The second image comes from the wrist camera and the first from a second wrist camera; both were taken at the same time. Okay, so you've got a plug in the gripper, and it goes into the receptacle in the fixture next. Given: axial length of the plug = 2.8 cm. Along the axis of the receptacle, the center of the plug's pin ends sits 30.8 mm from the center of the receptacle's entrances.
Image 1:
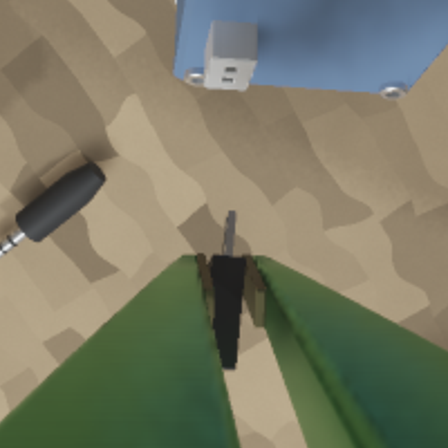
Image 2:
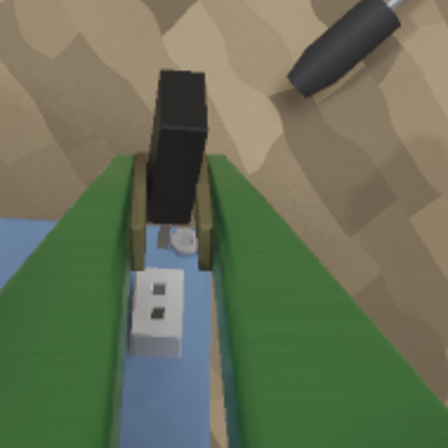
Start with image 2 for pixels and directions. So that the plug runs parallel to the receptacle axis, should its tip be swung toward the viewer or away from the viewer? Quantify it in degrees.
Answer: 4° away
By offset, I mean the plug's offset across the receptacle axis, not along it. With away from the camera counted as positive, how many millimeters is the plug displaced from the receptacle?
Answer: -5 mm
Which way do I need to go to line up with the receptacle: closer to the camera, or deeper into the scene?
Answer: Deeper into the scene.
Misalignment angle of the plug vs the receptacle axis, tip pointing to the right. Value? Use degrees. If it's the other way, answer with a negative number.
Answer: -3
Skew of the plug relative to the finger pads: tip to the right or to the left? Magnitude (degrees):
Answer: 6° left
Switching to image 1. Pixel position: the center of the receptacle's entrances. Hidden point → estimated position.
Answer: [229, 75]
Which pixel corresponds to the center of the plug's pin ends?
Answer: [231, 214]
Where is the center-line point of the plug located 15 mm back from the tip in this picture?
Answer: [223, 294]
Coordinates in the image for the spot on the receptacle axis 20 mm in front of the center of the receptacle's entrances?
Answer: [227, 168]
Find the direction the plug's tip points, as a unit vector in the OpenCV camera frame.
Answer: [0.11, -0.96, 0.26]
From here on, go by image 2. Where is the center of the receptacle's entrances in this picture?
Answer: [158, 300]
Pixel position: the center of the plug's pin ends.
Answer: [161, 231]
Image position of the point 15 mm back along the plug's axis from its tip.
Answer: [172, 166]
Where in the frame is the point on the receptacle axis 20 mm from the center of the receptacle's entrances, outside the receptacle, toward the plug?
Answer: [162, 241]
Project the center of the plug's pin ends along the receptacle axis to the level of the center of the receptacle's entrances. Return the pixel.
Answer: [155, 326]
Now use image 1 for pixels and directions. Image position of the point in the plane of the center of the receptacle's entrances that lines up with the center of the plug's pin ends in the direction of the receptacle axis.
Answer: [234, 64]
